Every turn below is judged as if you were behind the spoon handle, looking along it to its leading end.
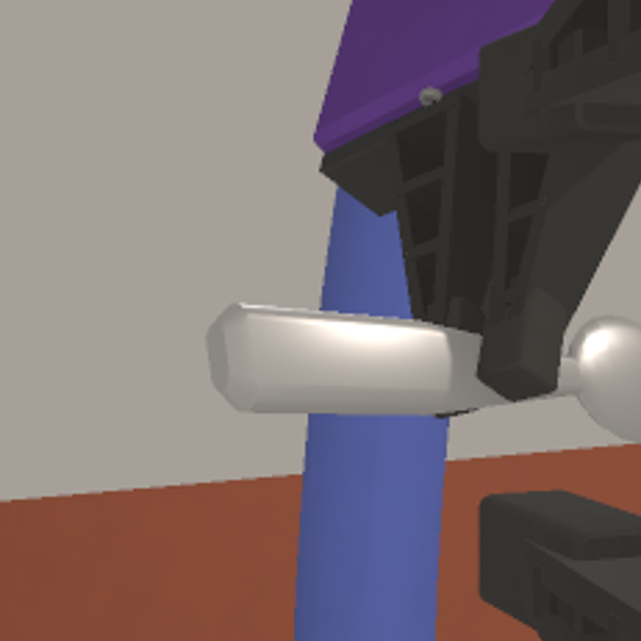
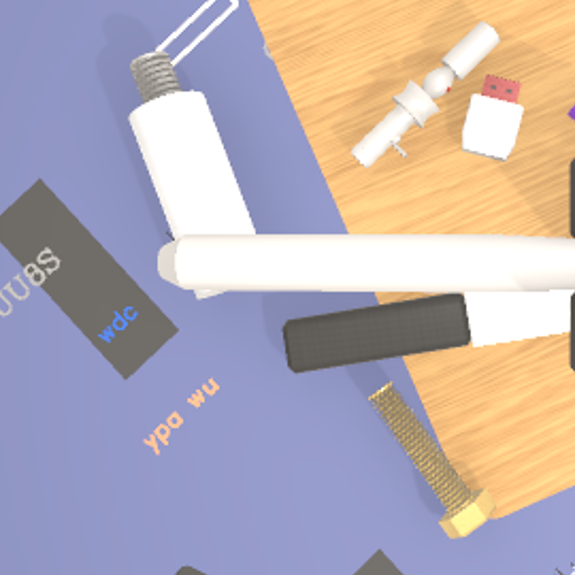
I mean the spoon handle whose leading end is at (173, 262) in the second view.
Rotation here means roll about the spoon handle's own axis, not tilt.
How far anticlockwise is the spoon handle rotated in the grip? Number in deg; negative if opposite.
-4
